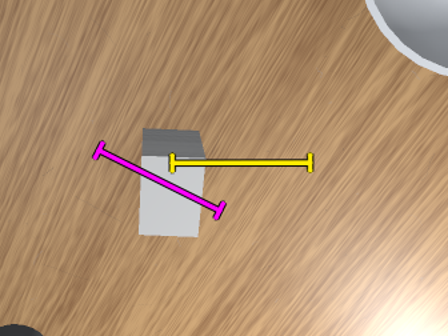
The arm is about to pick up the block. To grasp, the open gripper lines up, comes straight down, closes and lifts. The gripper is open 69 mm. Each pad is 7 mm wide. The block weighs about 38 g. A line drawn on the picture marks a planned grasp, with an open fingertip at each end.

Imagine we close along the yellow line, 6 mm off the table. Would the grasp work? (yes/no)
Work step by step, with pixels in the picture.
Open fingertips: (172, 163) and (310, 162)
Way in: a finger hits the block at (171, 180).
Answer: no
